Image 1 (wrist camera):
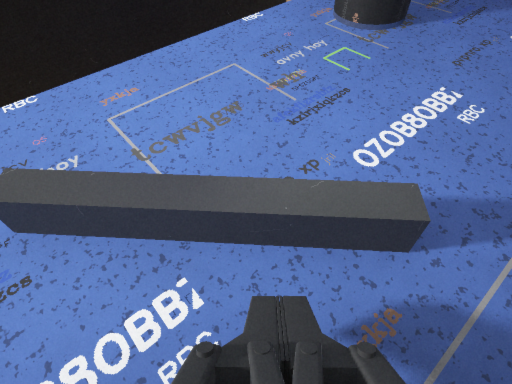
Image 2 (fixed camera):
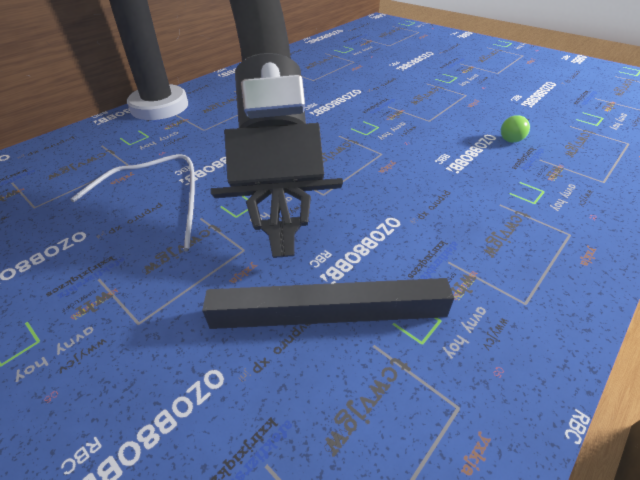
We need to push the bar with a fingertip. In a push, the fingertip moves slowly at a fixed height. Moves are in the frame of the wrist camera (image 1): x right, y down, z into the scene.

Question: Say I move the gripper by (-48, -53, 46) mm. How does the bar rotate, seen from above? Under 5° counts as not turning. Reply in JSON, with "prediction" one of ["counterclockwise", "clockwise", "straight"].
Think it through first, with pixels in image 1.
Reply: The push goes from (278, 314) to (179, 176).
In image 1, it goes mostly up.
The center of mass is at (203, 209). Projected to the push's height, it's at (201, 201).
The push's line passes through the center of mass.
Pushing up, through the center of mass, slides it with almost no turn.
Answer: {"prediction": "straight"}

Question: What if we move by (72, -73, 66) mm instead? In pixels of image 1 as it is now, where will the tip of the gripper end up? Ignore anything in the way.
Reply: (395, 142)
